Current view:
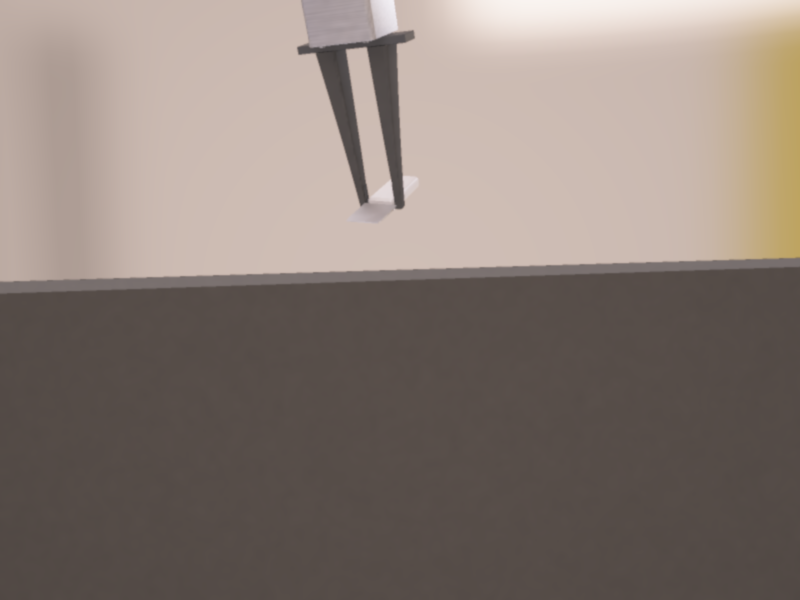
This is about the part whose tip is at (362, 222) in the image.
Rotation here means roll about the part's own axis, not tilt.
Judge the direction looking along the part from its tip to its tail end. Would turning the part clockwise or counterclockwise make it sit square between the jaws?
Counterclockwise
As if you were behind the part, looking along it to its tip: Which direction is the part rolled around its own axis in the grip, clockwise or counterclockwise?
Counterclockwise
